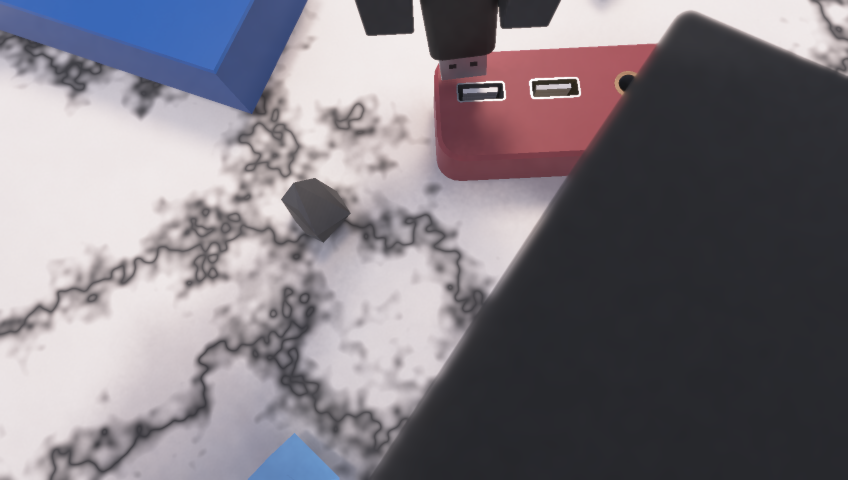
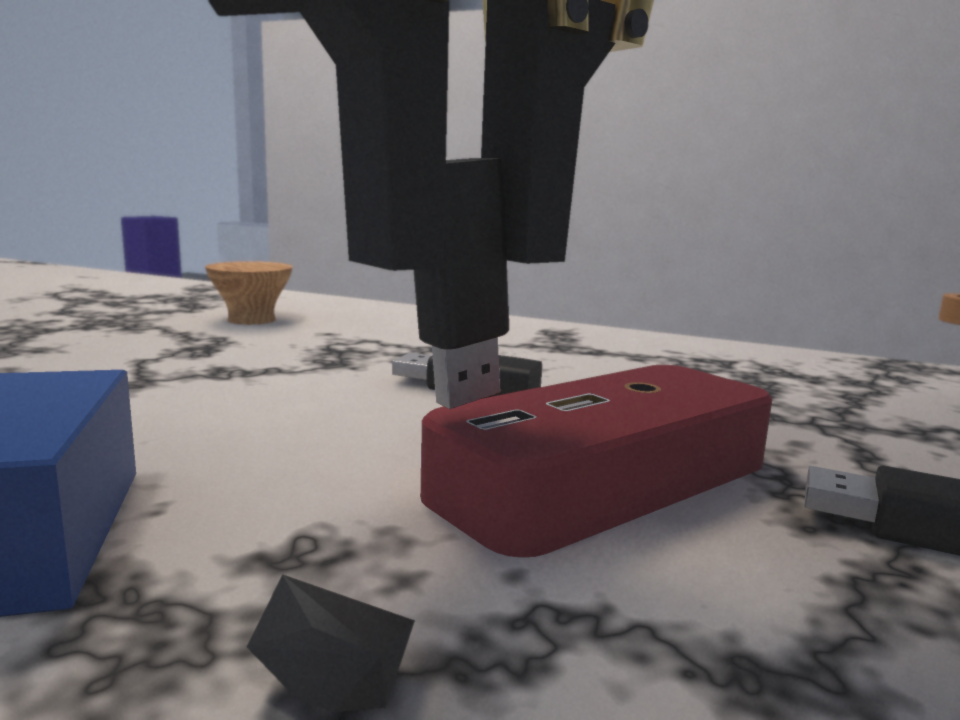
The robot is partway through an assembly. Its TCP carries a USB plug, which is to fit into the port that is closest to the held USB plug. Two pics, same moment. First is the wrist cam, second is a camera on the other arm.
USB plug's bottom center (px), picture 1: (463, 70)
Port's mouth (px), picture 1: (480, 91)
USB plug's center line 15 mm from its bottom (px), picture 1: (461, 31)
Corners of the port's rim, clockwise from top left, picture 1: (457, 84), (502, 82), (504, 98), (458, 101)
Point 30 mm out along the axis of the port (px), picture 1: (499, 7)
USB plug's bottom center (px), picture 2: (468, 398)
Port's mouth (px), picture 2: (501, 419)
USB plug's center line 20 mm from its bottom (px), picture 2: (462, 293)
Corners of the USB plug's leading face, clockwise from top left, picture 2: (435, 403), (486, 386), (501, 392), (449, 410)
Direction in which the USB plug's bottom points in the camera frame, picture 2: [0.05, 0.95, 0.32]
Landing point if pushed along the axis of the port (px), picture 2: (468, 417)
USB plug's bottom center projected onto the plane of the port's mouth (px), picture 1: (462, 79)
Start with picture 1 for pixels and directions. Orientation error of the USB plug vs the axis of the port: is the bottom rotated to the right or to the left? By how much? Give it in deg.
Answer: 7° right
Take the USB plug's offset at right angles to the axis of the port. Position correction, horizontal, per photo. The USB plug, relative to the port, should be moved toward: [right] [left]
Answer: Right
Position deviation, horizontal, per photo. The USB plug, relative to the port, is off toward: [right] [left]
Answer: Left
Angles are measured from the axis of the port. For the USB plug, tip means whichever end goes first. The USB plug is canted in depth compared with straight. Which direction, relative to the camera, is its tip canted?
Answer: Away from the camera
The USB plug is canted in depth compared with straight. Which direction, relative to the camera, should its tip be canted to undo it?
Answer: Toward the camera
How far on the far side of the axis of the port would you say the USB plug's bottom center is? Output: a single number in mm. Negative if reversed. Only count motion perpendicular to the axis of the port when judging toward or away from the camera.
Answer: 2.9
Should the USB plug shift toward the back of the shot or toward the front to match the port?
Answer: Toward the front
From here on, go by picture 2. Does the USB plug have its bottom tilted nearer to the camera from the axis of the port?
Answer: No
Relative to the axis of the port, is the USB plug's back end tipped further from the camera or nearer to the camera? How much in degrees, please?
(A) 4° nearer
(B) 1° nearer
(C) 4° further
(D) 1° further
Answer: A
